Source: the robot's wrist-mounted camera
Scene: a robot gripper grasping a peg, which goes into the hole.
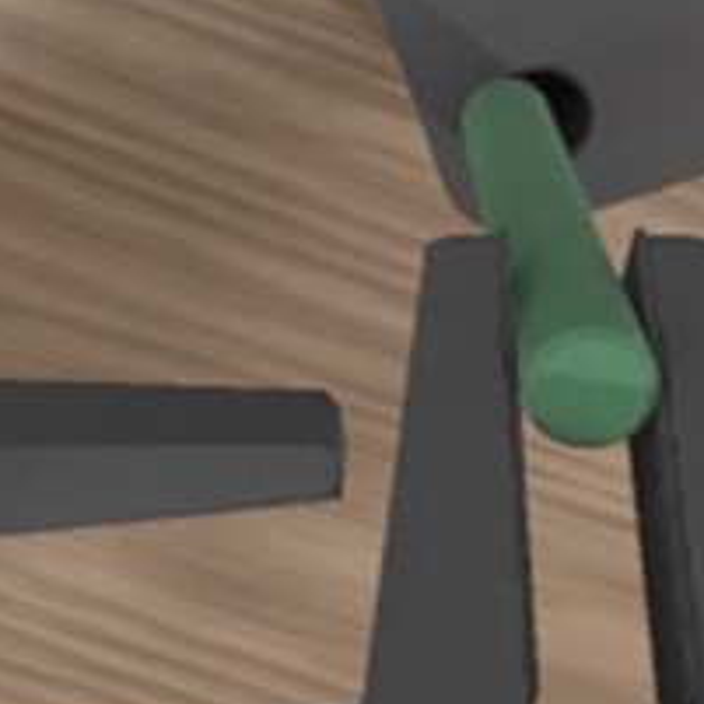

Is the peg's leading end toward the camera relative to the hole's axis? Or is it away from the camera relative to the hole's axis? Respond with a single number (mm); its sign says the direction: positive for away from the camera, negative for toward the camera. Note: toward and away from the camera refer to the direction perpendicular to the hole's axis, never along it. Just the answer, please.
-1
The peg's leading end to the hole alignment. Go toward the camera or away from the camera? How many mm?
away, 1 mm
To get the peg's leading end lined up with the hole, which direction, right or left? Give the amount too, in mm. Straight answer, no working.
right, 3 mm
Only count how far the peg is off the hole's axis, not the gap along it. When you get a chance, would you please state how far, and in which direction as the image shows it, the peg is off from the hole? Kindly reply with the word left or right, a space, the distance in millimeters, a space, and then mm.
left 3 mm
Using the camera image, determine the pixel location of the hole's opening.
(538, 118)
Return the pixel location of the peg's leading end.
(504, 118)
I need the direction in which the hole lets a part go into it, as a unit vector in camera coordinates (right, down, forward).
[0.01, -0.33, 0.95]
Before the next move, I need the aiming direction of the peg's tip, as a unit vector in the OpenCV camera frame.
[0.00, -0.33, 0.94]
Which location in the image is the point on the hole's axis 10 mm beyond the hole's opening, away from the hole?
(549, 147)
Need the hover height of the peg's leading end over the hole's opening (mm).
0 mm
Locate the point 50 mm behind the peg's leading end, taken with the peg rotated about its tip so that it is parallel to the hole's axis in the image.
(559, 312)
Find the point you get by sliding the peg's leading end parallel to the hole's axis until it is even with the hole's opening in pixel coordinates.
(504, 117)
